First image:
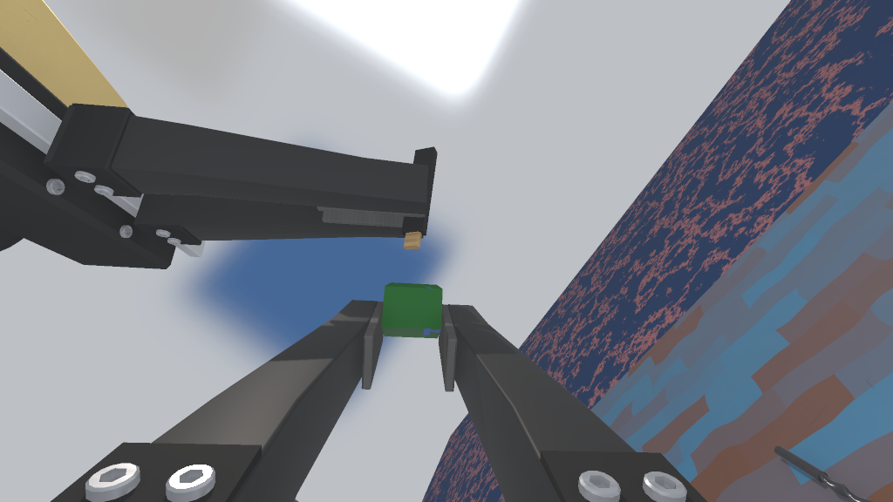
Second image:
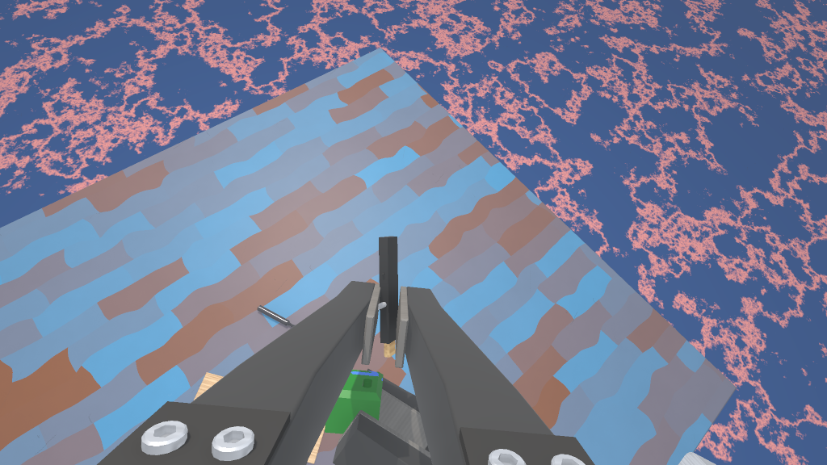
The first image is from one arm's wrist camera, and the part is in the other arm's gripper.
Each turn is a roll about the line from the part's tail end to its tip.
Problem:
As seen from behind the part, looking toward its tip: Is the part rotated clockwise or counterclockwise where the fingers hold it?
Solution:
Clockwise
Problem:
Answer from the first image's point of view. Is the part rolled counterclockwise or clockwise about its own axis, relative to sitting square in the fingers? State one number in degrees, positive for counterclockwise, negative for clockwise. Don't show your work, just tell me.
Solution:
+25.8
